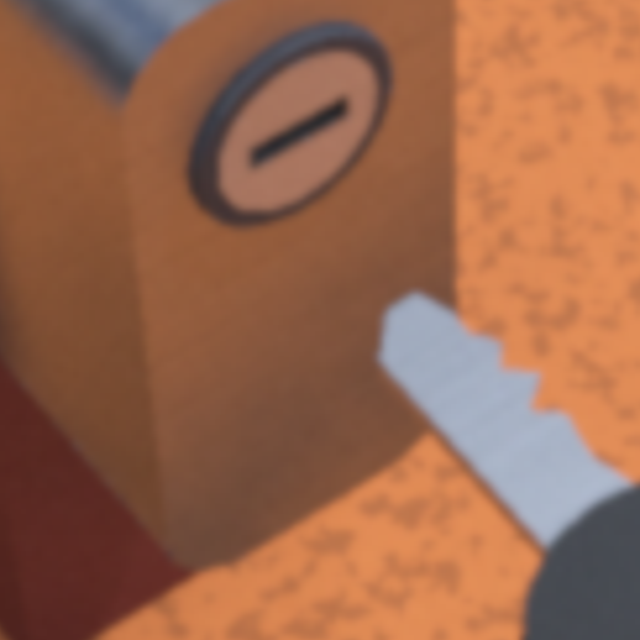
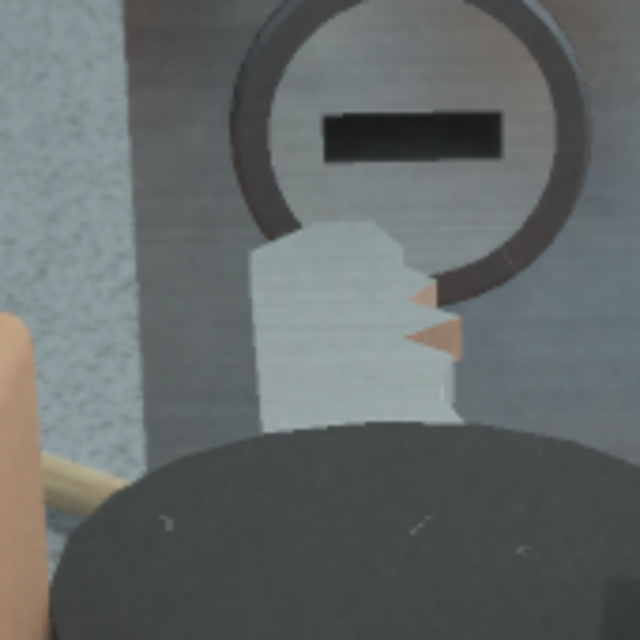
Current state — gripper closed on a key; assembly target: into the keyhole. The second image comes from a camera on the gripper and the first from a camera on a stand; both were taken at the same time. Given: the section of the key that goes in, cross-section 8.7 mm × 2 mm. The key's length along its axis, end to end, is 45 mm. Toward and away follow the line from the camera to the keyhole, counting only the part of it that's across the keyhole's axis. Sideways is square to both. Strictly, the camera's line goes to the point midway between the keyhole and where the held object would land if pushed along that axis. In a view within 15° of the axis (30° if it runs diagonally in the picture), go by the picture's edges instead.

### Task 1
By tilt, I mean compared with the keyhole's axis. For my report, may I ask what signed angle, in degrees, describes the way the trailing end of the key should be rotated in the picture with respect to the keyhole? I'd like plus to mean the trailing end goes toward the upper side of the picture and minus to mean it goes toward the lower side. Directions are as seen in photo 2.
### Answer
+8°
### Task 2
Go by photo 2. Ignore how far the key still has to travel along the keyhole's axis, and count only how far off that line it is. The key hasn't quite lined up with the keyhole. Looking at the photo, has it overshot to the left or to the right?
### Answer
It has overshot to the left.
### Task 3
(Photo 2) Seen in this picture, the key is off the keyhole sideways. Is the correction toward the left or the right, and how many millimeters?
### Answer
Toward the right, 4 mm
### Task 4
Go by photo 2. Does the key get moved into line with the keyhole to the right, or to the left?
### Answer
right
